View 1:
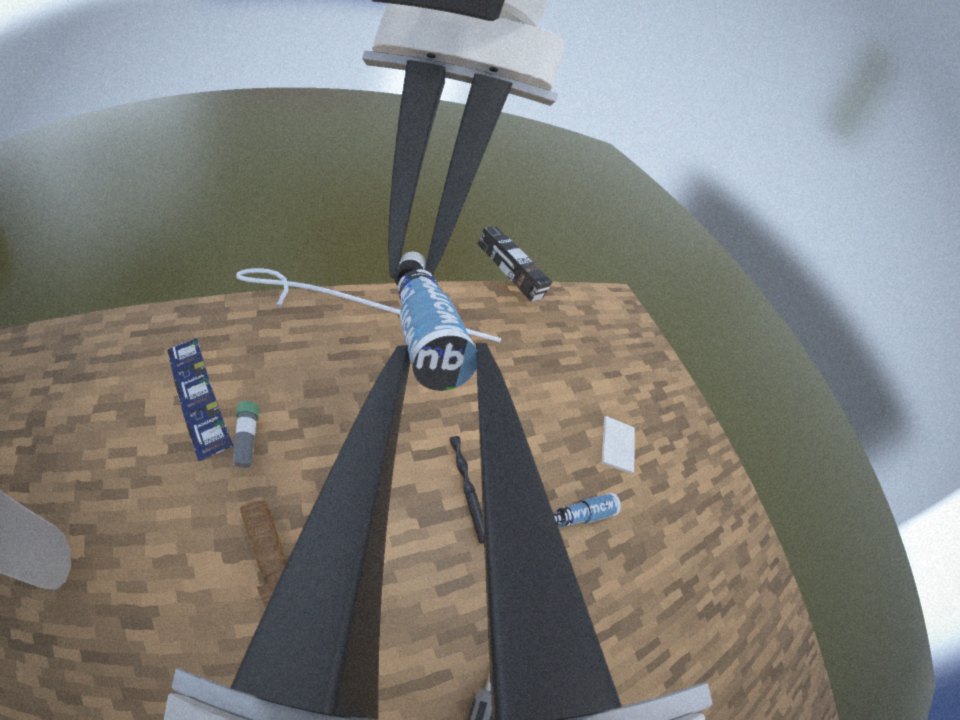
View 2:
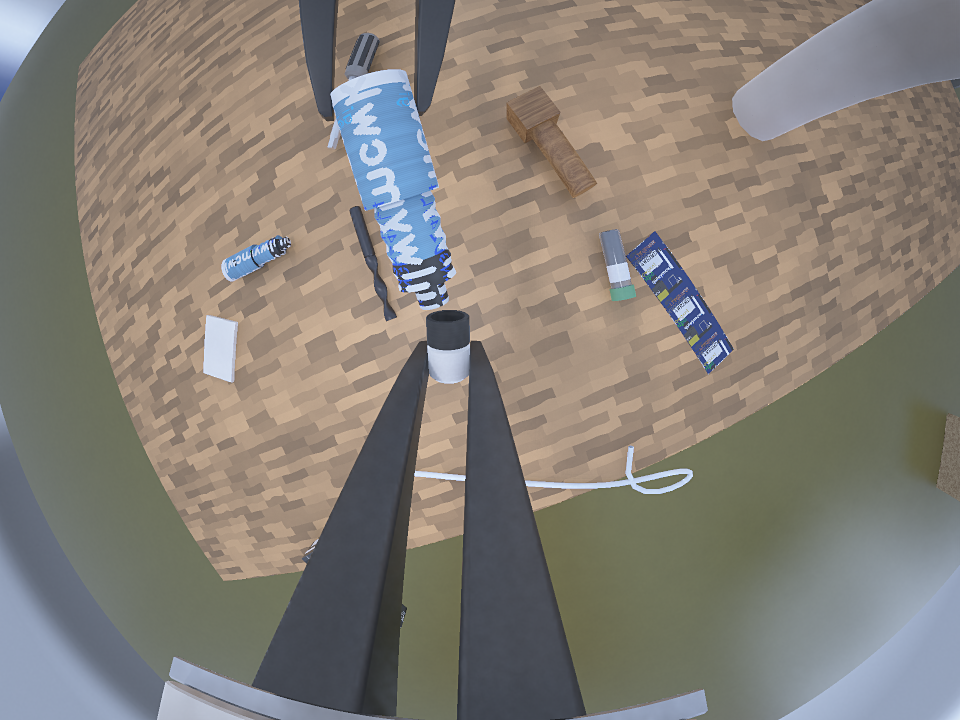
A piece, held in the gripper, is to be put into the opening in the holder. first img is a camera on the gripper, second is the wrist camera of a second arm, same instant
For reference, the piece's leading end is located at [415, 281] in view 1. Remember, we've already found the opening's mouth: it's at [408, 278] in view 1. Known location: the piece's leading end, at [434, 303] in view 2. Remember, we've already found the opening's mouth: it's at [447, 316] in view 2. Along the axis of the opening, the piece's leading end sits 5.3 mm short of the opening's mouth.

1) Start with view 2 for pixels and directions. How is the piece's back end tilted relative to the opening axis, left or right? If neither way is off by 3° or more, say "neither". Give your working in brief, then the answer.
Tip at [434, 303]
50 mm back along its center line: [391, 164]
If it were straight, that would be at [431, 157]
The difference has a component of 39.1 px left
At about 3.13 px/mm, that's 39.1 / 3.13 = 12.5 mm
Its back end leans asin(12.5 / 50) = 14° that way, so its tip points right
=> left

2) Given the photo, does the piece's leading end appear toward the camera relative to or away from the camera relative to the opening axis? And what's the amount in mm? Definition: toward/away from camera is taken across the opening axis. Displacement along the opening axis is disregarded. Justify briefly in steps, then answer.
View 2: tip at [434, 303], opening at [447, 316]
View 1: tip at [415, 281], opening at [408, 278]
Let g be the gap along the axis, d the offset away from view 2's camera, and s the offset to the right in view 2
s ≈ -4.4 mm
In view 2 it looks 4.5 mm out along the axis: 0.95 g + 0.32 d + 0.01 s = 4.5
In view 1 it looks 0.0 mm out along the axis: 0.43 g + 0.88 d + 0.19 s = 0.0
Solving: g = 5.3 mm, d = -1.7 mm
=> 1.7 mm toward

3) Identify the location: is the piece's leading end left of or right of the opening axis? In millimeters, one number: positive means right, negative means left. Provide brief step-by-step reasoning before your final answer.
Tip at [434, 303], opening at [447, 316]
Gap along the axis ≈ 5.3 mm
Pushed straight in, it lands at [435, 318]
Its miss has a component of 12.2 px left
Scale that way ≈ 2.81 px/mm
Offset = 12.2 / 2.81 = 4.3 mm
=> -4.3

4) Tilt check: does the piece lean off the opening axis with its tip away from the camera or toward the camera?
away
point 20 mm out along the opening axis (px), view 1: [403, 295]
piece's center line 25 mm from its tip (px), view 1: [422, 301]
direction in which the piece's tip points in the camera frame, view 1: [-0.29, -0.56, 0.77]
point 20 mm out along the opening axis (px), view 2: [446, 260]
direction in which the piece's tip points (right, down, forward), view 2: [0.24, 0.85, 0.48]
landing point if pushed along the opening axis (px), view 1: [416, 277]
